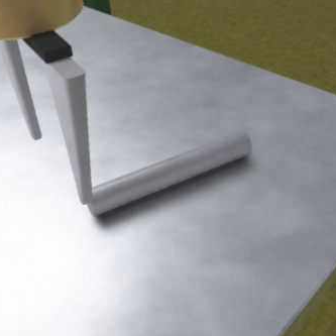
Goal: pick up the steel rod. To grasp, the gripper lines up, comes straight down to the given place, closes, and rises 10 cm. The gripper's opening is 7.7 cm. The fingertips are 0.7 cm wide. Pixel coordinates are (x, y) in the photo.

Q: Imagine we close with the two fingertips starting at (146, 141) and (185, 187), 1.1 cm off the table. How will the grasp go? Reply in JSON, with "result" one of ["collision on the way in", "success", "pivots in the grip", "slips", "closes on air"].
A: {"result": "success"}
